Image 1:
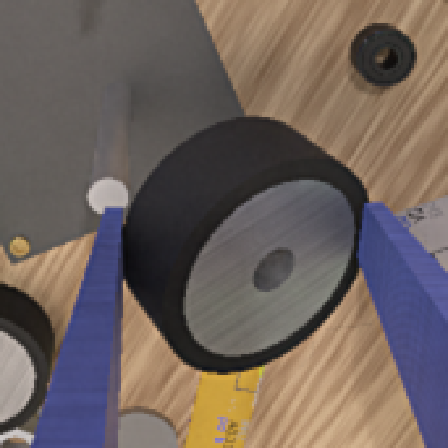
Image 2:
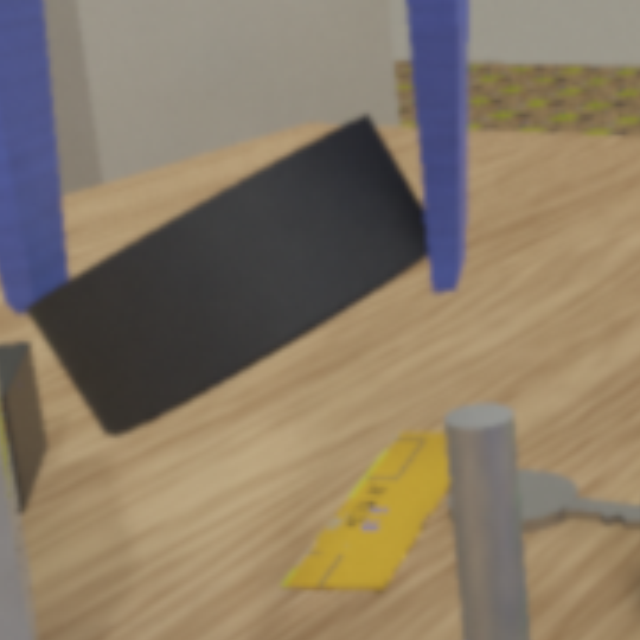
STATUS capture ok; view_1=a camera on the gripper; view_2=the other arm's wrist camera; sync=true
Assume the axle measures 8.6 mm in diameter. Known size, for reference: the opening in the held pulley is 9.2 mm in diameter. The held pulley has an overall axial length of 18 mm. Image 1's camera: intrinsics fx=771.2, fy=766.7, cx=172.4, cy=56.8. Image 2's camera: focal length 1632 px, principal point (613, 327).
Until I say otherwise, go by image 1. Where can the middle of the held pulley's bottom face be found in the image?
(222, 218)
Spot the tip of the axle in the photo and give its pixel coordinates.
(108, 197)
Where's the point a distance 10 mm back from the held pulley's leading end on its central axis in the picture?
(250, 246)
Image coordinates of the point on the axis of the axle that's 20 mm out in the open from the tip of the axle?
(103, 245)
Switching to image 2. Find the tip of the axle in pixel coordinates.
(479, 415)
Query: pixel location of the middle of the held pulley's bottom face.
(279, 338)
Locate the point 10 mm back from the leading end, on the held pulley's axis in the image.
(235, 266)
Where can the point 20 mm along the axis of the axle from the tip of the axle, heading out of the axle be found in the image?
(466, 258)
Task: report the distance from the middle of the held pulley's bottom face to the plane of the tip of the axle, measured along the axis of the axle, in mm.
12 mm
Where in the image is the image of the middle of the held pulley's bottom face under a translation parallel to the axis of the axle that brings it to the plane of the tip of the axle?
(289, 429)
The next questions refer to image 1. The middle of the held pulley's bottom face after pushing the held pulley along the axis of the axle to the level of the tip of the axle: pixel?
(216, 191)
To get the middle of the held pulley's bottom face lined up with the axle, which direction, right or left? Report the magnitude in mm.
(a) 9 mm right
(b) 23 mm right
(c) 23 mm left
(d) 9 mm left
c
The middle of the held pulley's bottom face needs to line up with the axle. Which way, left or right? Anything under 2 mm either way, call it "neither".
Left
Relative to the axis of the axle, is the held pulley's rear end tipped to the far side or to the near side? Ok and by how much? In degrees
Far side, 9.1 deg
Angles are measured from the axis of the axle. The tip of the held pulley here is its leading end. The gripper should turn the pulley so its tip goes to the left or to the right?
So the tip goes to the right.
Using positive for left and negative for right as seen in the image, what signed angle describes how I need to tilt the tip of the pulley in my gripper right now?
-26.1°
